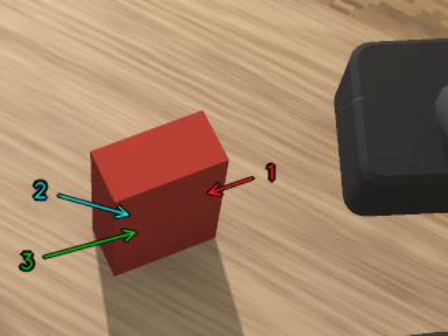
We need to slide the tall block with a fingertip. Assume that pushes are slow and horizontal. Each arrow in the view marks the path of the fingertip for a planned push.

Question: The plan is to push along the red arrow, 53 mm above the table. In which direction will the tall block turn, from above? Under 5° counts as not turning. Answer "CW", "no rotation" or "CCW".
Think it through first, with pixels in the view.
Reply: The push goes from [252, 178] to [209, 193].
In the view, it goes mostly left.
The center of mass is at [156, 197]. Projected to the push's height, it's at [157, 186].
The push's line passes below the center of mass.
Pushing left, below the center of mass, turns it clockwise.
Answer: CW
